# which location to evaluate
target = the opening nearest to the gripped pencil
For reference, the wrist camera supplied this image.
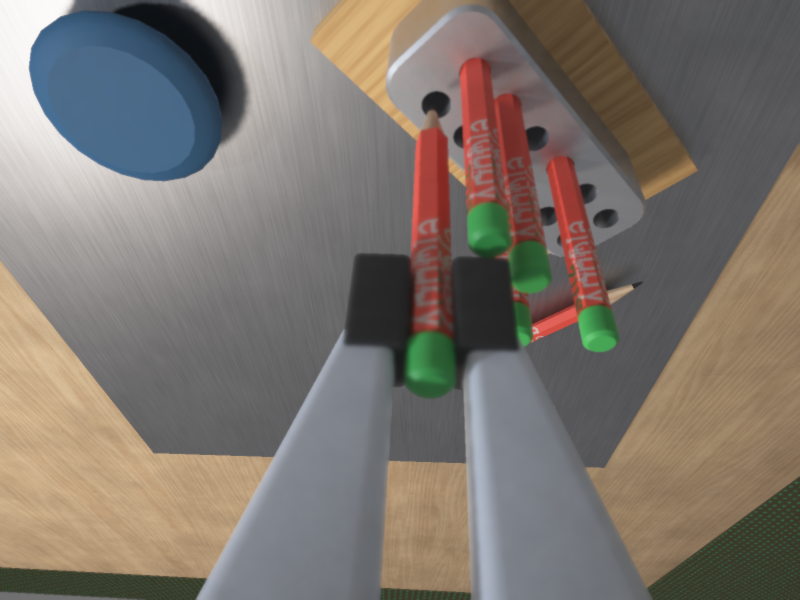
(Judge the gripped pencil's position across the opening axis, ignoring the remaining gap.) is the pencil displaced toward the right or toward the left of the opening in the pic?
toward the left
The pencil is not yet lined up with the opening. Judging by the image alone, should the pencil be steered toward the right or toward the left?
Toward the right
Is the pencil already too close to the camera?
Yes
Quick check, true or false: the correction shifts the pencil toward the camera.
False
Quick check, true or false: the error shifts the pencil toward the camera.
True
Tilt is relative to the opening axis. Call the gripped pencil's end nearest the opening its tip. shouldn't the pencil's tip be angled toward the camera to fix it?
yes
